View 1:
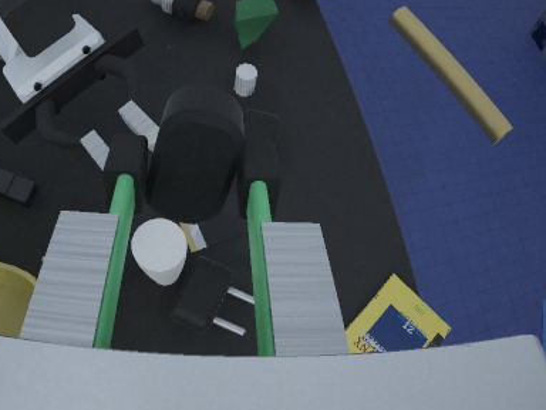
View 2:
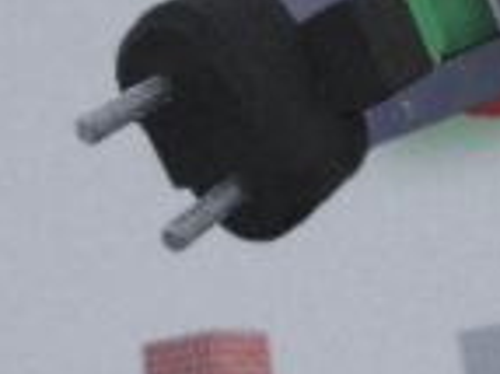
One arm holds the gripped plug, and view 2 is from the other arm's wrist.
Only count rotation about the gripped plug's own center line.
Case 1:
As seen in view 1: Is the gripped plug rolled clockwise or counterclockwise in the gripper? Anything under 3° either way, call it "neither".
Clockwise
